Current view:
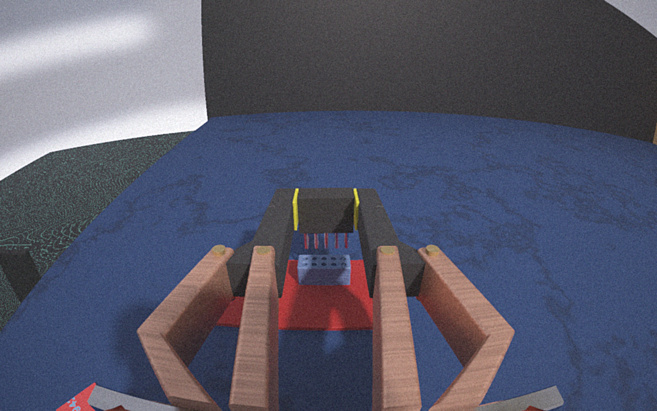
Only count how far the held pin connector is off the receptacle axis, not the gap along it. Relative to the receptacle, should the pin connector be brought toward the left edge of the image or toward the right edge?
It should be brought toward the left edge.

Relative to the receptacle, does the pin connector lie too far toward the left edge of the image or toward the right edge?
It lies too far toward the right edge.

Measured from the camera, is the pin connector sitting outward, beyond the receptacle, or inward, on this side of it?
Outward

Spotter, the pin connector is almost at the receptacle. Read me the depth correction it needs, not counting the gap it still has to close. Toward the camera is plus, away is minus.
+3.5 mm
